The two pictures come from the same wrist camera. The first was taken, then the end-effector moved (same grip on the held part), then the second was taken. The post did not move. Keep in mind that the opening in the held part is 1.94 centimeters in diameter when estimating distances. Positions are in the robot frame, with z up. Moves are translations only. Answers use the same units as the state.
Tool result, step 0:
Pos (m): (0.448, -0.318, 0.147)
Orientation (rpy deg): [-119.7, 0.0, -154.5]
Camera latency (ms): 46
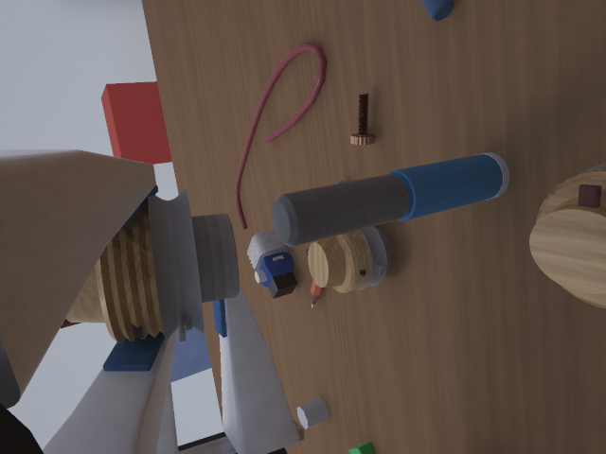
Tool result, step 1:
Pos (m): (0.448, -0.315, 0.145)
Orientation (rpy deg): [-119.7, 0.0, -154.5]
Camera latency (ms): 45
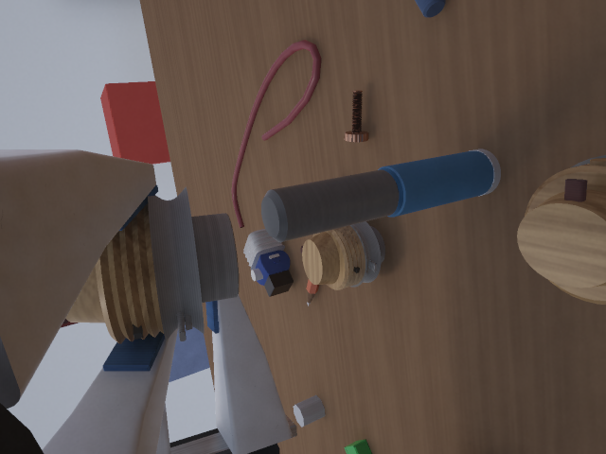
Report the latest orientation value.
[-119.7, 0.0, -154.5]
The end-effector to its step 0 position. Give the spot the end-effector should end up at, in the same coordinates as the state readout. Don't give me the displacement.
(0.448, -0.318, 0.147)
